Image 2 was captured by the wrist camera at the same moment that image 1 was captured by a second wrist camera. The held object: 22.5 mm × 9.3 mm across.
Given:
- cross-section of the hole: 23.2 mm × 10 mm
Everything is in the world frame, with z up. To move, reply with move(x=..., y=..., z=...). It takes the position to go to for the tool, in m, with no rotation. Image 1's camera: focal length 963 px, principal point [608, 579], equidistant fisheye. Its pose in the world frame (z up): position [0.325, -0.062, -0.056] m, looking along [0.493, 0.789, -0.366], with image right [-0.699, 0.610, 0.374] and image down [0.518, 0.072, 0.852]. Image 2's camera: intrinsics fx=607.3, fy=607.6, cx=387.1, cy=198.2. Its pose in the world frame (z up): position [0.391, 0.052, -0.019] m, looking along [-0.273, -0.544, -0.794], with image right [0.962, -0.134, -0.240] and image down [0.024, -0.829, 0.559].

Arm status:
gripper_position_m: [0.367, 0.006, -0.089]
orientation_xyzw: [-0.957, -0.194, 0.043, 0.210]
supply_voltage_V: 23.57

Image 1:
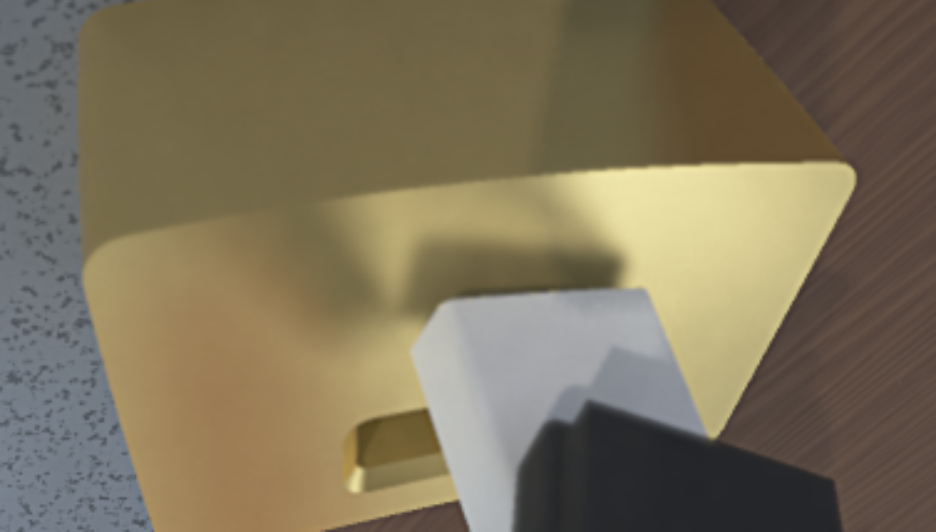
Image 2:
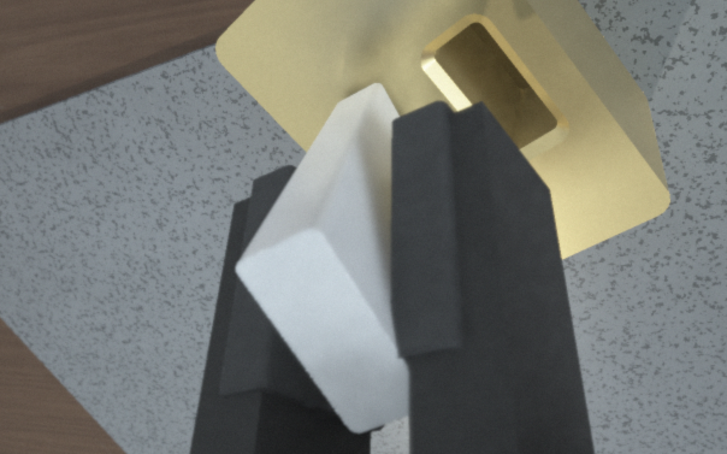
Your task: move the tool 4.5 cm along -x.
move(x=0.322, y=0.006, z=-0.089)

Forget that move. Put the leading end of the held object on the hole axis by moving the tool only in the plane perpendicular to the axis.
move(x=0.386, y=0.015, z=-0.089)
